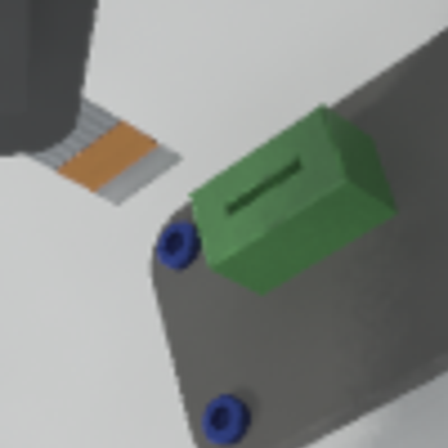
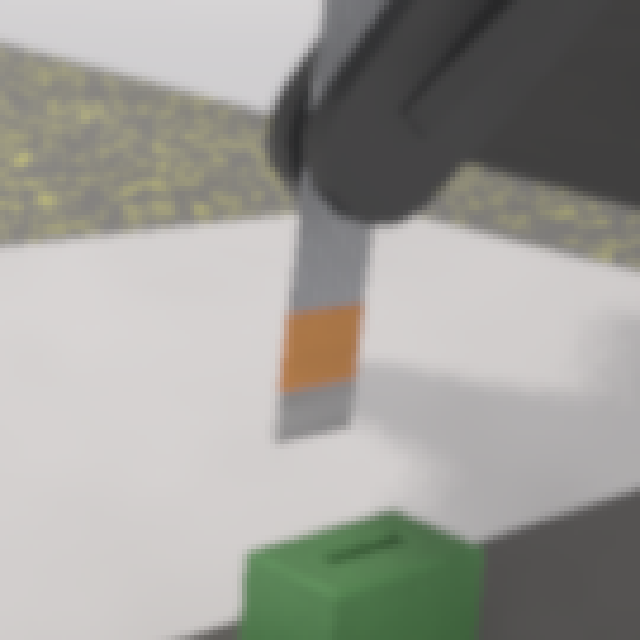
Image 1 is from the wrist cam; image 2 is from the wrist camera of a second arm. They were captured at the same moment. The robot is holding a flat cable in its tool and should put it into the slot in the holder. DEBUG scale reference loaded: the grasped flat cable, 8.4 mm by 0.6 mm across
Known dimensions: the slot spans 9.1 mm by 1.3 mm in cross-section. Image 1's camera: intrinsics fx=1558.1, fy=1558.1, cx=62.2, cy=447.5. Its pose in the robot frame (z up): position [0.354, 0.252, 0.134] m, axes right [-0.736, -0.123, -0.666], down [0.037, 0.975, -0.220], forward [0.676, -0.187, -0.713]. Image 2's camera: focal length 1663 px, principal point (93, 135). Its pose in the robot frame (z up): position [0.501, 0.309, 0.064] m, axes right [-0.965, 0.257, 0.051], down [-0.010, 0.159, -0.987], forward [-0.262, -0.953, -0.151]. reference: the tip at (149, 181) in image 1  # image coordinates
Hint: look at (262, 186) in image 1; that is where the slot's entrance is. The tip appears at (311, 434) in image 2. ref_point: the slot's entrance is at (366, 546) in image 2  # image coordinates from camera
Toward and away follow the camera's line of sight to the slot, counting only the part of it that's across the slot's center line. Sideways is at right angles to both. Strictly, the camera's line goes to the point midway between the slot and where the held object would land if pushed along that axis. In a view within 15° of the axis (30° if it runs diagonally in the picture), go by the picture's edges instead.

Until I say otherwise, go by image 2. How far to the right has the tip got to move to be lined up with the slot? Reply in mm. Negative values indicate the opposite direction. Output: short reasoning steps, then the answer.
Tip at (311, 434), slot at (366, 546)
Gap along the axis ≈ 10.2 mm
Pushed straight in, it lands at (302, 562)
Its miss has a component of 62.6 px to the left
Scale that way ≈ 12.92 px/mm
Offset = 62.6 / 12.92 = 4.8 mm
Answer: +4.8

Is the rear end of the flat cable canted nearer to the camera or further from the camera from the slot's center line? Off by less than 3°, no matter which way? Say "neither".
neither

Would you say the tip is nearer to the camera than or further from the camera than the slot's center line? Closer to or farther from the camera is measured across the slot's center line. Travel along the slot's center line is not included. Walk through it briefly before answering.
Image 2: tip at (311, 434), slot at (366, 546)
Image 1: tip at (149, 181), slot at (262, 186)
Let g be the gap along the axis, d the offset away from image 2's camera, and s the offset to the right in image 2
s ≈ -4.8 mm
In image 2 it looks 7.8 mm out along the axis: 0.93 g + 0.37 d + 0.01 s = 7.8
In image 1 it looks 5.2 mm across the axis (down is positive): -0.99 d - 0.13 s = 5.2
Solving: g = 10.3 mm, d = -4.6 mm
Answer: nearer

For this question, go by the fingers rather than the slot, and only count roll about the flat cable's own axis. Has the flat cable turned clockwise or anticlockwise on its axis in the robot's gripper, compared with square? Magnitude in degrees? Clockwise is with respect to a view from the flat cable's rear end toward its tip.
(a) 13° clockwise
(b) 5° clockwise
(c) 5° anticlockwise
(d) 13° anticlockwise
d

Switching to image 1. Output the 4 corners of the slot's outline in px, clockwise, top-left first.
(226, 203), (297, 157), (300, 167), (229, 214)

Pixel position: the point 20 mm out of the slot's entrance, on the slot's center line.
(138, 112)

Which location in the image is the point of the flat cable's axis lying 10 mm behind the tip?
(86, 145)

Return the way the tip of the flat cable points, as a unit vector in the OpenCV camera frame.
[0.64, 0.21, 0.74]

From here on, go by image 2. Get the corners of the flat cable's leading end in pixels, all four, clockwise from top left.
(271, 441), (343, 425), (350, 428), (277, 444)

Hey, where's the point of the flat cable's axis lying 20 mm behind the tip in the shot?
(342, 176)

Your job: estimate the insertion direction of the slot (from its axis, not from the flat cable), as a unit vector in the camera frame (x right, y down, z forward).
[-0.05, 0.99, 0.15]

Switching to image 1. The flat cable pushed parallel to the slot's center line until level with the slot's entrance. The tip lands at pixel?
(210, 214)
